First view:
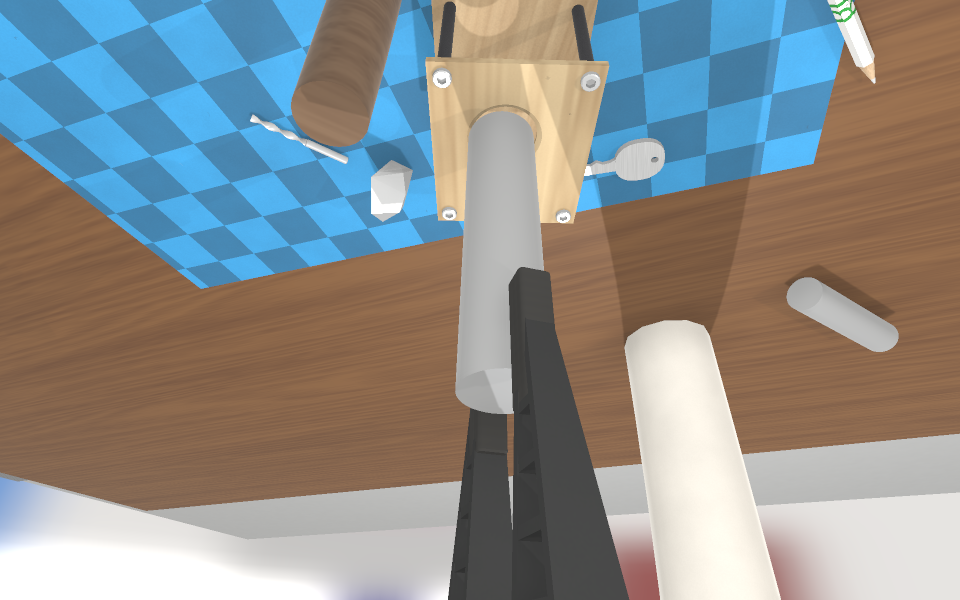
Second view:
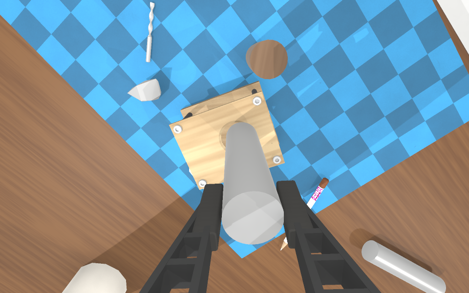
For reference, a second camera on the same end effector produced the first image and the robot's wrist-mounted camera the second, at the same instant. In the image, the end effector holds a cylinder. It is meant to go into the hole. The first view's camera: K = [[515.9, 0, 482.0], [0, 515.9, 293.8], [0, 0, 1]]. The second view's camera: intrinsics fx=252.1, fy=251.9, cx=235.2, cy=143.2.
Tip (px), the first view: (501, 140)
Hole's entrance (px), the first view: (504, 137)
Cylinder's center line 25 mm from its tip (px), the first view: (501, 184)
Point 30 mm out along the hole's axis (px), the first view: (505, 191)
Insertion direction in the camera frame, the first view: [0.02, -0.82, 0.58]
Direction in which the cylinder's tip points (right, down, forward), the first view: [0.01, -0.79, 0.62]
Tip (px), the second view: (241, 137)
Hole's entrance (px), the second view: (236, 137)
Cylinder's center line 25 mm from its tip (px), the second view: (243, 148)
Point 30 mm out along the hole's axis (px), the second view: (235, 151)
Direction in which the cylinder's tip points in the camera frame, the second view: [-0.02, -0.33, 0.94]
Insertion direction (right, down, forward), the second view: [0.03, -0.34, 0.94]
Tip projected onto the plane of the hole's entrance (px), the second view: (241, 134)
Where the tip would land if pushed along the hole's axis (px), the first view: (500, 126)
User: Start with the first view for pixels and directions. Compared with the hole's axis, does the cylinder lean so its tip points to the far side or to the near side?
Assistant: Far side
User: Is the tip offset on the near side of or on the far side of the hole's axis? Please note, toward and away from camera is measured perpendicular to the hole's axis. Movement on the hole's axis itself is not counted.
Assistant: Near side
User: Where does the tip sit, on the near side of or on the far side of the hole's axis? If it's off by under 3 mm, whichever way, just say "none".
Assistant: Near side
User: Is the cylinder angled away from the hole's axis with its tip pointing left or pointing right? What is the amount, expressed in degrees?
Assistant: 0°
